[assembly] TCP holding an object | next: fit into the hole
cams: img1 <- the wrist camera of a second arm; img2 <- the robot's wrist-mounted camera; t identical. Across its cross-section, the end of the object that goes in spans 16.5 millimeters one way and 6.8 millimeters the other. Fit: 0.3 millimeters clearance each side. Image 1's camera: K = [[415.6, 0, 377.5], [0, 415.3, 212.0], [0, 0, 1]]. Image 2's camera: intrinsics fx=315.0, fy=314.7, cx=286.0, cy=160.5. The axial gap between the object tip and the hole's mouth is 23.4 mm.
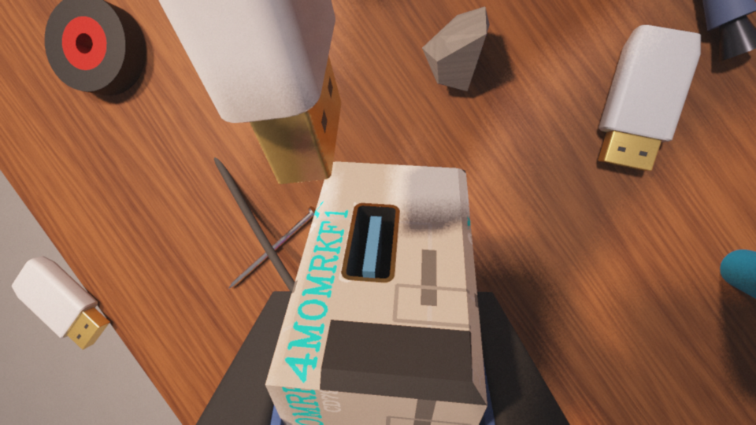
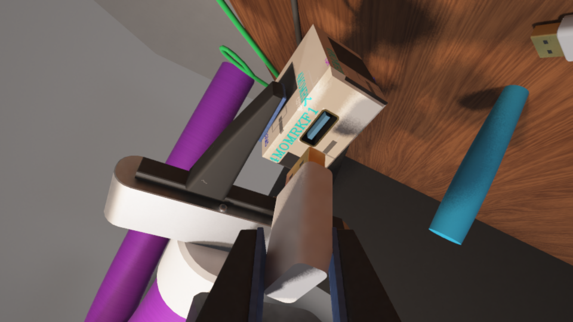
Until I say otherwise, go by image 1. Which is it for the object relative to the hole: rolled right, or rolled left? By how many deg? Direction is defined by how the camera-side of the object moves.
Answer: Right, 4°
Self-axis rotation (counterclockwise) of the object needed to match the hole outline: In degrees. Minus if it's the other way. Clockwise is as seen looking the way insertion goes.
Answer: -4
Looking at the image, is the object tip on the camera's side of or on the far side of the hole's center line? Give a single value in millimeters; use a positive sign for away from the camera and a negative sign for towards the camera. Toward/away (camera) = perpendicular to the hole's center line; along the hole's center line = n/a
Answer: -2
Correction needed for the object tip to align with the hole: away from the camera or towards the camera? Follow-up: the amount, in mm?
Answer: Away, 2 mm
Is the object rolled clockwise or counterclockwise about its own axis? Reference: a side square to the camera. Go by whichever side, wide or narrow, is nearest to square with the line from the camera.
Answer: Clockwise
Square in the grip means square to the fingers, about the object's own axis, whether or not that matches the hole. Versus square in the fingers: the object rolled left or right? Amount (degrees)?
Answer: Left, 30°
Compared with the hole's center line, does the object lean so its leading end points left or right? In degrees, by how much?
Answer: Right, 9°
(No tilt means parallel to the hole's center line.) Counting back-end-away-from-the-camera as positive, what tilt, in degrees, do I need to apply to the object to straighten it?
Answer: 3 degrees
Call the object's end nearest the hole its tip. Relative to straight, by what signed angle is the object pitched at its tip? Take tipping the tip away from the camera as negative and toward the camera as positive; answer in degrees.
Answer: -3°
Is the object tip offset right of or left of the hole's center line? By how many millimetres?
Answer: Left, 8 mm
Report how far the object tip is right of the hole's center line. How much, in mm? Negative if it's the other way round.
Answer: -8
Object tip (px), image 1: (312, 140)
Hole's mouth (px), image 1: (372, 239)
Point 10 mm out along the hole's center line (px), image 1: (371, 197)
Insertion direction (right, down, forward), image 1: [0.00, 0.72, 0.70]
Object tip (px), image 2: (305, 164)
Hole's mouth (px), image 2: (318, 128)
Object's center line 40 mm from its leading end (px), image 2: (296, 261)
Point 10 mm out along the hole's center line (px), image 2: (322, 143)
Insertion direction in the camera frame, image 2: [-0.06, -0.65, 0.76]
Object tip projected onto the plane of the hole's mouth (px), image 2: (299, 128)
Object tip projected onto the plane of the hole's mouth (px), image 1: (328, 253)
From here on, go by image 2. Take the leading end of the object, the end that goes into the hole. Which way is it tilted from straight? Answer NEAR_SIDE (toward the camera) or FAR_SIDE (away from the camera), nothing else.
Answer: FAR_SIDE
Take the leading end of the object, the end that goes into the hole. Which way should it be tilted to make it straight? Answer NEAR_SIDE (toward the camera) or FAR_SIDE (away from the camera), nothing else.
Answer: NEAR_SIDE
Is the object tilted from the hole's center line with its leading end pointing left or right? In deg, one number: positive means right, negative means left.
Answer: +9
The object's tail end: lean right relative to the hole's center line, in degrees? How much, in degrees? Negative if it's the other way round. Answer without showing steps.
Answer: -9
